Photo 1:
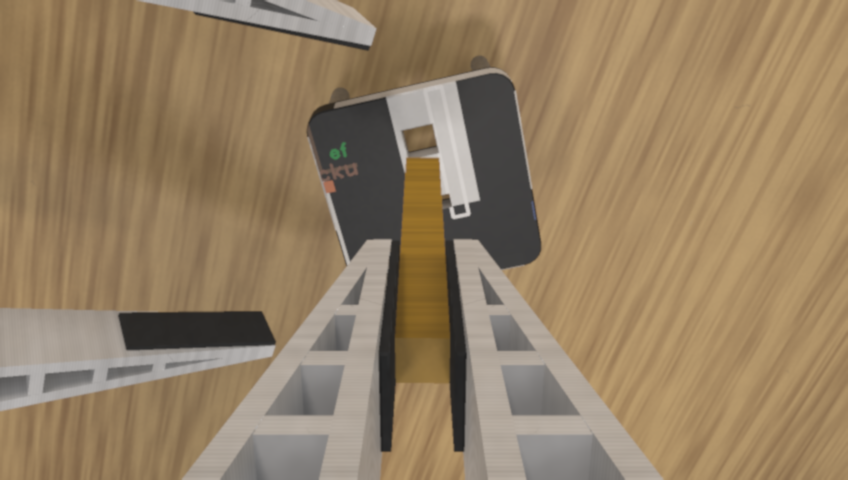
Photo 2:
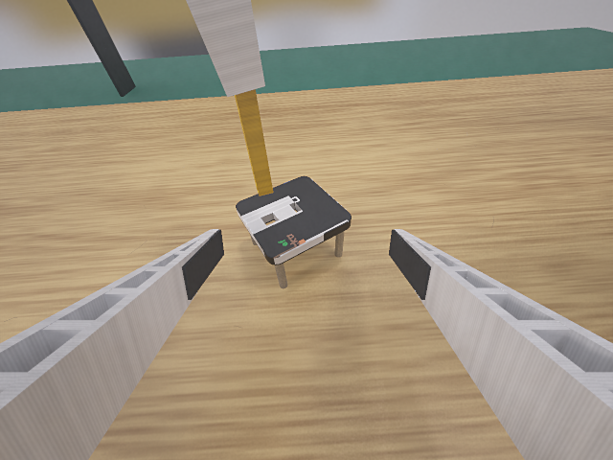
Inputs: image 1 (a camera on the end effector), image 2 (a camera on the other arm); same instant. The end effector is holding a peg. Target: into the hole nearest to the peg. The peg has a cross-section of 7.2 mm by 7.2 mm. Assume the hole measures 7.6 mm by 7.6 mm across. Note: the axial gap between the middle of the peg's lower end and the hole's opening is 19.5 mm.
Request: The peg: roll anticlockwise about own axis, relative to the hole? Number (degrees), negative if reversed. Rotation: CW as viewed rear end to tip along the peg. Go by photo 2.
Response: -13
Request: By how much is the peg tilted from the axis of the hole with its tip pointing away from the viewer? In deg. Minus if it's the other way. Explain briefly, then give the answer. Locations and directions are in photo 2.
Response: Tip at (264, 190)
30 mm back along its center line: (252, 132)
If it were straight, that would be at (252, 131)
The difference has a component of 0.8 px toward the viewer
At about 1.1 px/mm, that's 0.8 / 1.1 = 0.7 mm
Its rear end leans asin(0.7 / 30) = 1° that way, so its tip points away from the viewer
Answer: 1
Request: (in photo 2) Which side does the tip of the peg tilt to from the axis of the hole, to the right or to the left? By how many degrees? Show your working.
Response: Tip at (264, 190)
30 mm back along its center line: (252, 132)
If it were straight, that would be at (252, 131)
The difference has a component of 0.5 px to the right
At about 2.48 px/mm, that's 0.5 / 2.48 = 0.2 mm
Its rear end leans asin(0.2 / 30) = 0° that way
Answer: 0°
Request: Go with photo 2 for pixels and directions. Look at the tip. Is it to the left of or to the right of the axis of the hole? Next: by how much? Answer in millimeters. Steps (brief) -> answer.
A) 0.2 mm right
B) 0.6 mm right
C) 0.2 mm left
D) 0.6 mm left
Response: Tip at (264, 190), hole at (269, 218)
Gap along the axis ≈ 19.5 mm
Pushed straight in, it lands at (270, 218)
Its miss has a component of 1.1 px to the right
Scale that way ≈ 1.82 px/mm
Offset = 1.1 / 1.82 = 0.6 mm
Answer: B
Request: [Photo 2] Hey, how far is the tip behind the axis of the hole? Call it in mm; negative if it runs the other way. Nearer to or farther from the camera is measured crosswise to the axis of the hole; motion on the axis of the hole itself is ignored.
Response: 0.2
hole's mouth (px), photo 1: (420, 142)
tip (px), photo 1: (422, 173)
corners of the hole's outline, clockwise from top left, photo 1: (401, 130), (432, 124), (439, 153), (408, 160)
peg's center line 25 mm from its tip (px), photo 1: (422, 220)
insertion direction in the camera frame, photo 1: [-0.02, -0.43, 0.90]
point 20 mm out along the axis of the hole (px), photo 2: (263, 189)
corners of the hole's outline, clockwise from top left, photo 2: (260, 217), (272, 212), (279, 219), (266, 225)
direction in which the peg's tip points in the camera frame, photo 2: [0.04, 0.67, 0.75]
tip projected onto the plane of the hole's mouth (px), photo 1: (420, 144)
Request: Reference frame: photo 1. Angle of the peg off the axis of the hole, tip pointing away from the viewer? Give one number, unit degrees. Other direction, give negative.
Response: 0
